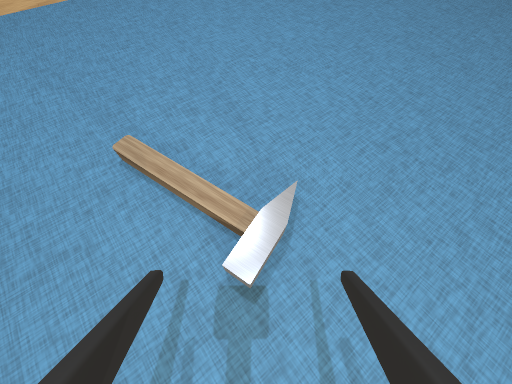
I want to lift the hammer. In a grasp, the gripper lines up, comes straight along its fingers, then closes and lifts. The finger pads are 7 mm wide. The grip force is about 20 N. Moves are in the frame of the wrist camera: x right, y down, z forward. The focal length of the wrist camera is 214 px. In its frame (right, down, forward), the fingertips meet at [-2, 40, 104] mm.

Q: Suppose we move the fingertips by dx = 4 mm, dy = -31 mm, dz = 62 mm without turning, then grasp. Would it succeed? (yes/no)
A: no

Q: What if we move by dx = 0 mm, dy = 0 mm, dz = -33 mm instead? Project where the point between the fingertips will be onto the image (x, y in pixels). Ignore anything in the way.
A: [250, 316]

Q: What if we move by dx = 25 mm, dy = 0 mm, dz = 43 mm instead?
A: [290, 251]
